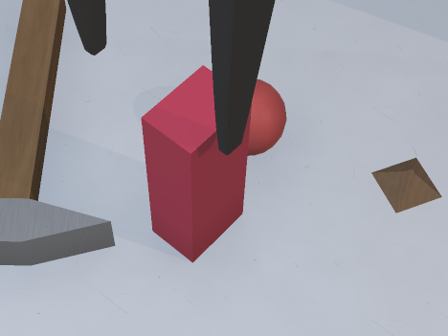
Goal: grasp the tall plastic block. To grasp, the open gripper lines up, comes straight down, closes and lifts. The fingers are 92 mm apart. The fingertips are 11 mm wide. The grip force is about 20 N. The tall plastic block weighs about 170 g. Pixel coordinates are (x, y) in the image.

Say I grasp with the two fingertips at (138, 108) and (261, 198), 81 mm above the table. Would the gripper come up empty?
No.
